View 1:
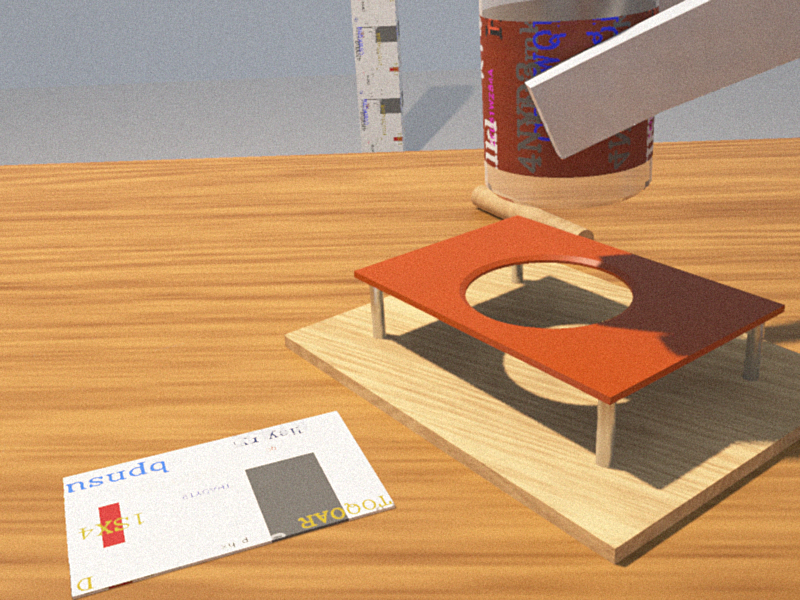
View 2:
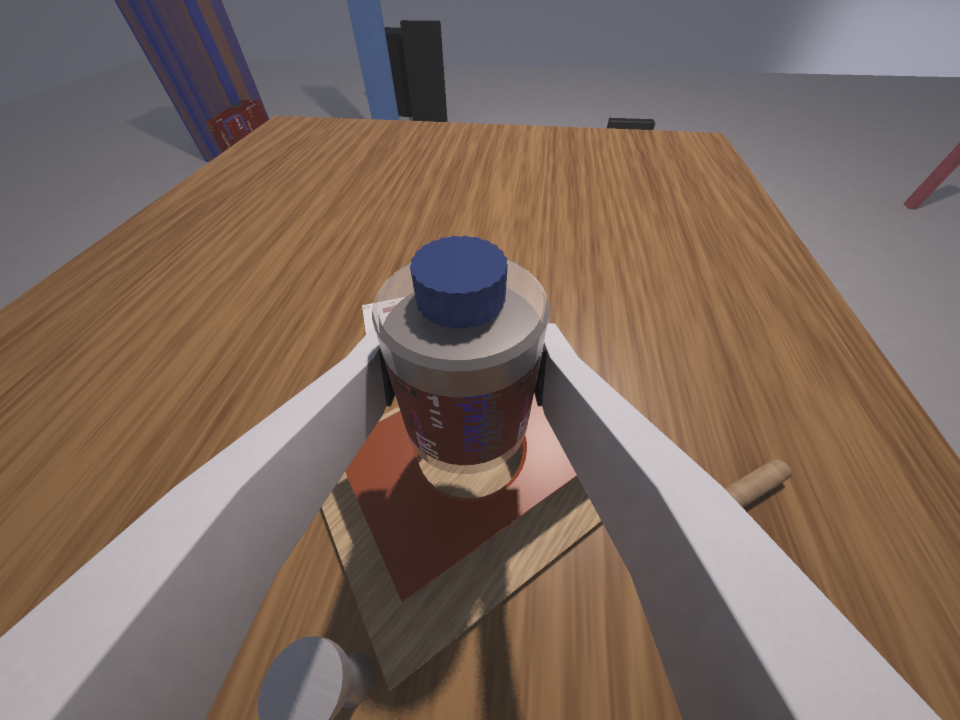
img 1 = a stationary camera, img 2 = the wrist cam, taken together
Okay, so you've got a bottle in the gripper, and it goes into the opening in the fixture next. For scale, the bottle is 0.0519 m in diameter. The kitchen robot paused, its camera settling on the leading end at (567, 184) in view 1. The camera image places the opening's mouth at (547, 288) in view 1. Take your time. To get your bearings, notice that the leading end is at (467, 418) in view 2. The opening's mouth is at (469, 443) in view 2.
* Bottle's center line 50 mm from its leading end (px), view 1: (567, 22)
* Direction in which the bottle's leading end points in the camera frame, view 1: [0.07, 0.91, 0.40]
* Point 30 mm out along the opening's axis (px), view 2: (467, 413)
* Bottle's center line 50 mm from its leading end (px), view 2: (463, 338)
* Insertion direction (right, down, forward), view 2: [0.01, 0.63, 0.77]
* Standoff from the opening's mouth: 36 mm
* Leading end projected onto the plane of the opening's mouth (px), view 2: (469, 453)
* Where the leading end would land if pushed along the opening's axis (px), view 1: (564, 286)

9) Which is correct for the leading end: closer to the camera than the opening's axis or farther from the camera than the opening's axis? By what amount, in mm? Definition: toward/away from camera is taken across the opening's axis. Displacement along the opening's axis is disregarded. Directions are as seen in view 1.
Farther, 1 mm

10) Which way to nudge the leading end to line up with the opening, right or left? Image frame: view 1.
Left

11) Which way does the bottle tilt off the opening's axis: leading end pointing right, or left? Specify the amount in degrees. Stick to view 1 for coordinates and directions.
Right, 1 degree

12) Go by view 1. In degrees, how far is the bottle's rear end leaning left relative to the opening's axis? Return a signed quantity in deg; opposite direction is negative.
1
